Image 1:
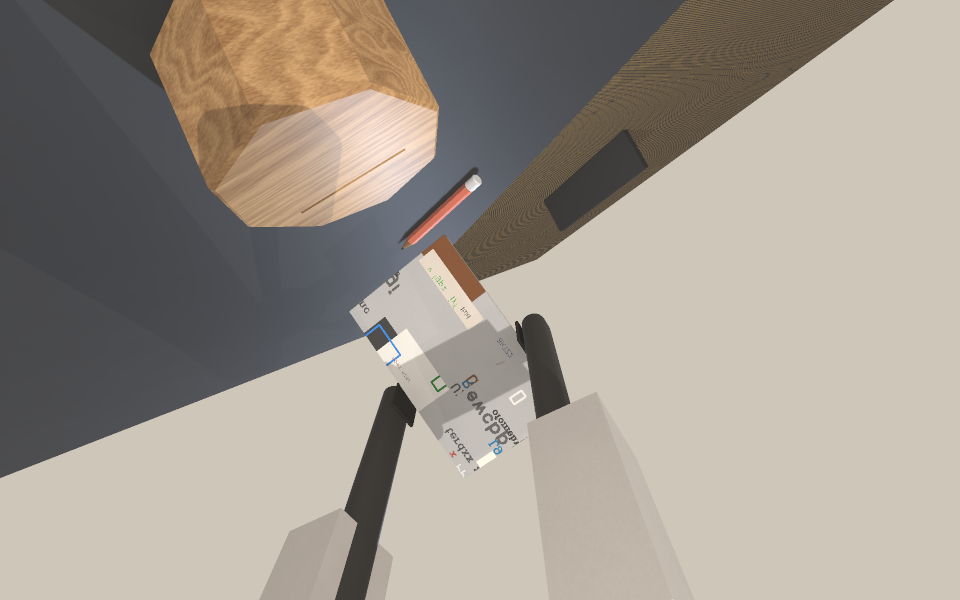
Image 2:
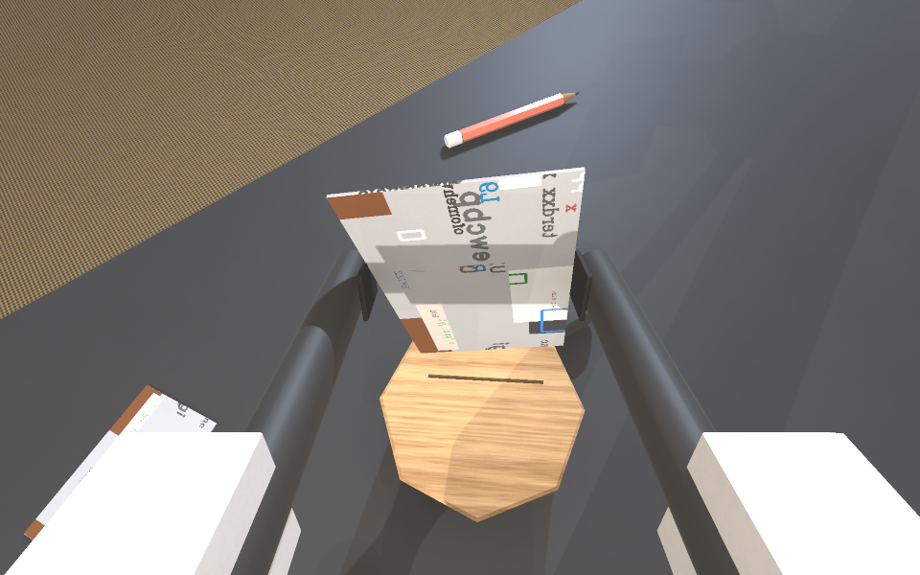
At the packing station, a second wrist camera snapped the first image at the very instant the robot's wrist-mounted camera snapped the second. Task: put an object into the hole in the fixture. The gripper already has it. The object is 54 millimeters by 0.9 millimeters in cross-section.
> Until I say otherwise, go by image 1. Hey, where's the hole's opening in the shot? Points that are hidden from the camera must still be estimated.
(351, 181)

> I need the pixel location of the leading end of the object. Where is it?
(395, 273)

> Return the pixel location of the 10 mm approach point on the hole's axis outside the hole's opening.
(361, 201)

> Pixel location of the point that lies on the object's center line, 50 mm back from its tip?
(464, 371)

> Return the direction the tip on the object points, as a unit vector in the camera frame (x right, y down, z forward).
[-0.58, -0.81, 0.09]

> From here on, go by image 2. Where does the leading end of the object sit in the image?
(490, 348)

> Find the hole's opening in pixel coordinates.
(485, 379)

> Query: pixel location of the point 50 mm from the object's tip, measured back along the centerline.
(473, 277)

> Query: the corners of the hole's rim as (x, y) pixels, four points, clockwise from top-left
(429, 374), (542, 380), (542, 384), (429, 377)

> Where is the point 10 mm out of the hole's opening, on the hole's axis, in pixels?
(486, 373)

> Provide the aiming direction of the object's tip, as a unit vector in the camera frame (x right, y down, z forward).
[0.15, 0.52, 0.84]

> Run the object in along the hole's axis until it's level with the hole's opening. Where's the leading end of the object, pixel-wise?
(485, 381)

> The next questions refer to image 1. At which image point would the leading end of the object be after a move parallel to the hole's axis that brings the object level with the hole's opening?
(350, 180)

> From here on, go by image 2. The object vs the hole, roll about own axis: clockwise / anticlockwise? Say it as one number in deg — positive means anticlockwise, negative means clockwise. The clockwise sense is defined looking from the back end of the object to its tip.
+3

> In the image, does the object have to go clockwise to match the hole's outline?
Yes.

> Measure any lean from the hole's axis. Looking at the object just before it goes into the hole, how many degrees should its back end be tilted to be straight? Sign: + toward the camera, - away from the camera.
+2°

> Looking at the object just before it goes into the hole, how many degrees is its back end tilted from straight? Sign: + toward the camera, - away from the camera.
-2°

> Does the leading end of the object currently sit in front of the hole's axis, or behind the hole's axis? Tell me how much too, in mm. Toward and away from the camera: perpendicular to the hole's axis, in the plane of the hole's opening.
in front, 1.2 mm
